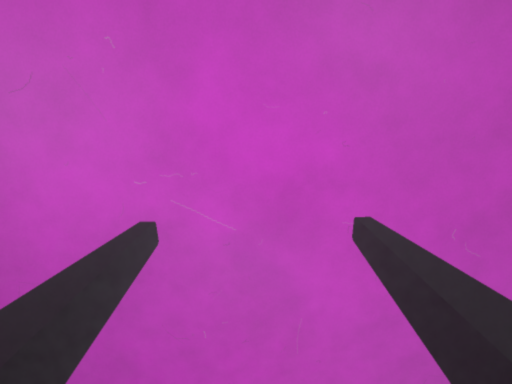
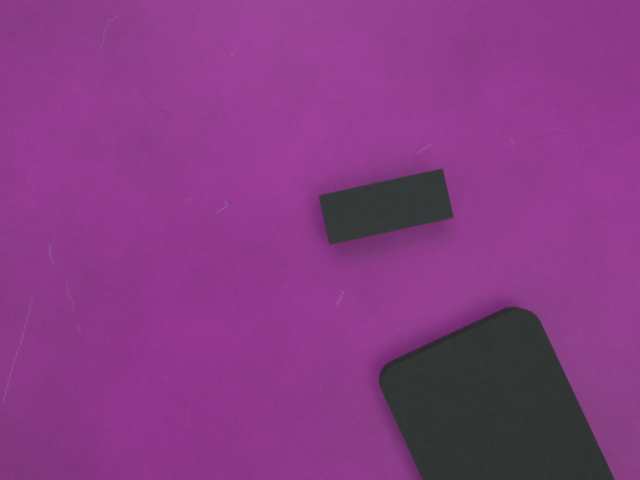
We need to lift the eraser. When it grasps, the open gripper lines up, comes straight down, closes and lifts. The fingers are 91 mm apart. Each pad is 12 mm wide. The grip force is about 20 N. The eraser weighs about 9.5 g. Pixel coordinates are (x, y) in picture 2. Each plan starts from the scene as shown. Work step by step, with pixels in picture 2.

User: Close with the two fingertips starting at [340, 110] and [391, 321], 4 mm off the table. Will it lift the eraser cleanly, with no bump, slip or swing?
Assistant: Way in: clear.
The fingers overlap it by 7 mm from their tips.
Width at the pads: 19 mm
Once gripped, the pads press on it head-on.
Weight: about 9.5 g
Center of mass: [384, 207], 8 mm horizontally from the middle of where it's gripped
The pads can hold that.
Answer: Yes.

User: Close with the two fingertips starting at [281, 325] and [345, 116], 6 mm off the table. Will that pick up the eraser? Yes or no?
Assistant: Way in: clear.
The fingers overlap it by 6 mm from their tips.
They meet a corner or a slope.
That's too steep for friction to hold.
Answer: No

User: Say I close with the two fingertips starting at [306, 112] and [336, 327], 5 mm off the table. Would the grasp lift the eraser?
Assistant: Way in: clear.
The fingers overlap it by 7 mm from their tips.
Width at the pads: 20 mm
Once gripped, the pads press on it head-on.
Weight: about 9.5 g
Center of mass: [384, 207], 24 mm horizontally from the middle of where it's gripped
The pads can hold that.
Answer: Yes.

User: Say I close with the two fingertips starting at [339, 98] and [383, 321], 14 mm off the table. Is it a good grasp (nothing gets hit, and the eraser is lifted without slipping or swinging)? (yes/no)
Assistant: Way in: clear.
Between the pads: nothing. They close 3 mm short of it.
Answer: no

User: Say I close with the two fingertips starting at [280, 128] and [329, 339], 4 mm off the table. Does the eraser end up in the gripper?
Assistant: Way in: clear.
Between the pads: nothing. They close 3 mm to the side of it.
Answer: No

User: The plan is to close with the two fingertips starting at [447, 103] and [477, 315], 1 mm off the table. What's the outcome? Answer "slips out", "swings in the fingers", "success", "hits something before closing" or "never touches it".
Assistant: Way in: a finger hits the phone at [496, 327].
Answer: hits something before closing
